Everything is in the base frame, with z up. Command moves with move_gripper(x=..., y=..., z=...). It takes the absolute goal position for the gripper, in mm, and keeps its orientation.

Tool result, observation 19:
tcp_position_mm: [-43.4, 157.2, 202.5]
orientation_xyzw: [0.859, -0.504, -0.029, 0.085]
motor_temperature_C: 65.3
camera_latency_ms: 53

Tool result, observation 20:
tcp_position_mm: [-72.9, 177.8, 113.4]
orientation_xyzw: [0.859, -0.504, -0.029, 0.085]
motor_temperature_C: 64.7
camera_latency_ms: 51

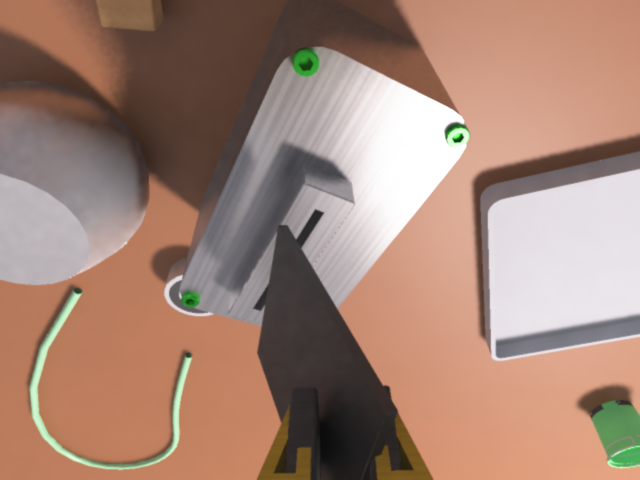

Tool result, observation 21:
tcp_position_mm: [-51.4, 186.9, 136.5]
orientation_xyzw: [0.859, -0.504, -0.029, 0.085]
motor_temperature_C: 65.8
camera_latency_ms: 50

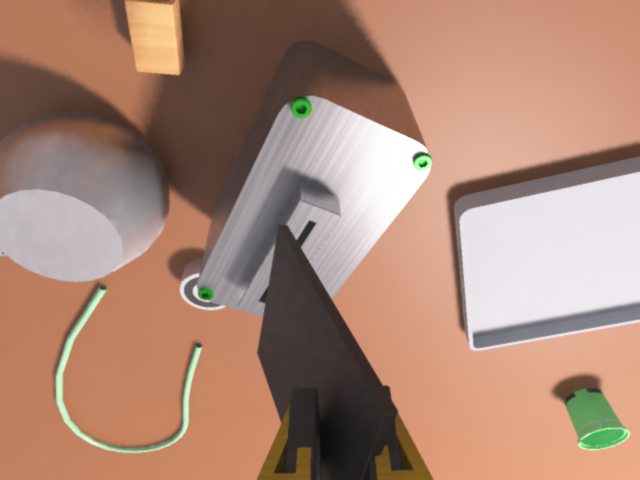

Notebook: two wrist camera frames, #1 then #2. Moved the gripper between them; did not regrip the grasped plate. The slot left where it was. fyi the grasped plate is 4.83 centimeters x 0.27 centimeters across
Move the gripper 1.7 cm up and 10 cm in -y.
move_gripper(x=-51.4, y=86.9, z=153.5)
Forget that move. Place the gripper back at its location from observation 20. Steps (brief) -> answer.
Now at [-51.4, 186.9, 136.5]
Move by [-21.5, -9.1, -23.1]
x: -51.4 - 21.5 = -72.9
y: 186.9 - 9.1 = 177.8
z: 136.5 - 23.1 = 113.4
=> move_gripper(x=-72.9, y=177.8, z=113.4)
